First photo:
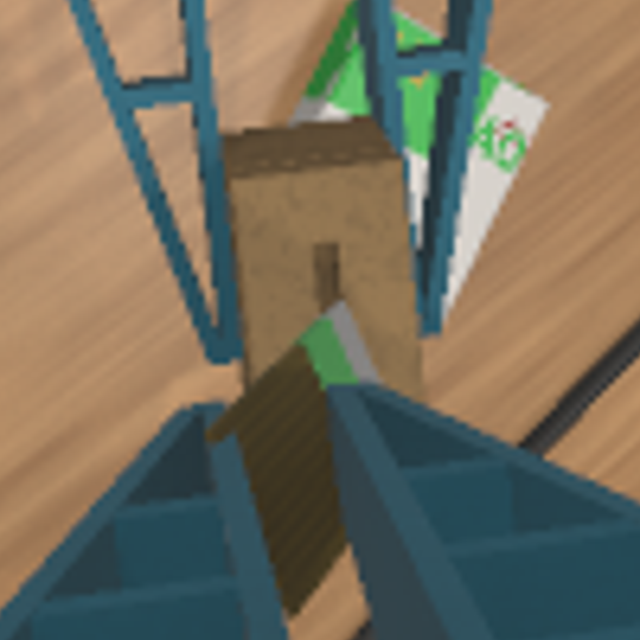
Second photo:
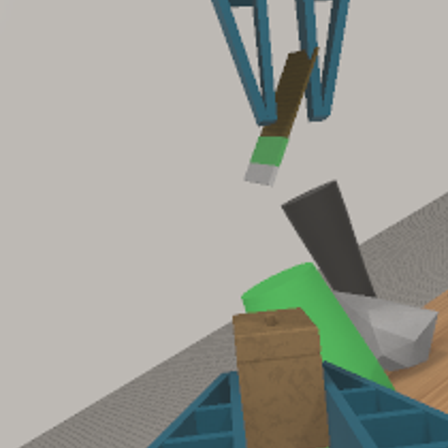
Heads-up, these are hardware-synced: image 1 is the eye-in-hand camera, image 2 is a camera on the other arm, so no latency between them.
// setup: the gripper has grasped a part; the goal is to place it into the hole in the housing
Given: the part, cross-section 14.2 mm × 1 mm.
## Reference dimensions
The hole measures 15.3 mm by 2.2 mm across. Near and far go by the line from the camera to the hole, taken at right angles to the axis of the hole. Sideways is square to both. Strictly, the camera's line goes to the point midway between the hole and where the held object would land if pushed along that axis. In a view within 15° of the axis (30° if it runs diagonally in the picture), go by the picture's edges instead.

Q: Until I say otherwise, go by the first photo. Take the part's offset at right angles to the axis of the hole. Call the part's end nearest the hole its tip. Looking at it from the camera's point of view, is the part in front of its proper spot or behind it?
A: front

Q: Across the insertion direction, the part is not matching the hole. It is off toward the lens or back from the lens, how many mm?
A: Toward the lens, 3.1 mm.

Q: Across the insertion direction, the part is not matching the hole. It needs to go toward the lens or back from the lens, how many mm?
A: Back from the lens, 3.1 mm.

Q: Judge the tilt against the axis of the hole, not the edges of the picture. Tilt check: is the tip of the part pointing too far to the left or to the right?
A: right

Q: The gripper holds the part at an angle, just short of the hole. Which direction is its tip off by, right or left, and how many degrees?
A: Right, 24 degrees

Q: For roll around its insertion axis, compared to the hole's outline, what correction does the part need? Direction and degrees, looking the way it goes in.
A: Clockwise 19°

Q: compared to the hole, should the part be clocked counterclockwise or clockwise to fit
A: clockwise

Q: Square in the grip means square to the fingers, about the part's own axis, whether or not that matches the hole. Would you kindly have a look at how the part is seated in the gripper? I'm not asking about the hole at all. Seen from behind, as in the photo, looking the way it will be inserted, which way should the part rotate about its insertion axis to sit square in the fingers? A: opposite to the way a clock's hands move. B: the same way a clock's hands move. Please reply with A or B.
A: B
